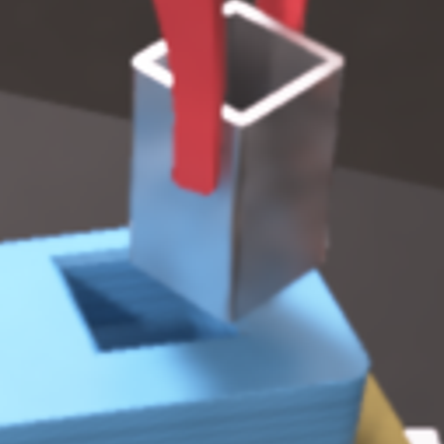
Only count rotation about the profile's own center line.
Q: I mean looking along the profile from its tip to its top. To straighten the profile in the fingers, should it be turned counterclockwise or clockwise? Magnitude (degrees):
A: clockwise, 18 deg

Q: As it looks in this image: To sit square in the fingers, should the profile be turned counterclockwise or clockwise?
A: counterclockwise

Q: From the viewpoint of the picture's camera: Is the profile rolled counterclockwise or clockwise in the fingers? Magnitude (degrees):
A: clockwise, 18 deg

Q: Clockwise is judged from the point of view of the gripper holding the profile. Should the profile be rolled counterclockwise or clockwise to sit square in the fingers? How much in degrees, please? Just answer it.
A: counterclockwise, 18 deg
